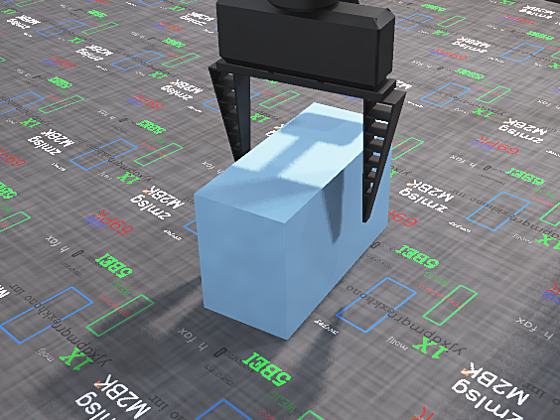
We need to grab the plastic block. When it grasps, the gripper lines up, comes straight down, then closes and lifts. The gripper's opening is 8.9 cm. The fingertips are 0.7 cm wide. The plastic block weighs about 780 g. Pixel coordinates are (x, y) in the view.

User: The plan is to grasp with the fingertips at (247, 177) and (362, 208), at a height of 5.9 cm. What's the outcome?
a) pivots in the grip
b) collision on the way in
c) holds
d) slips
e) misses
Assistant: c
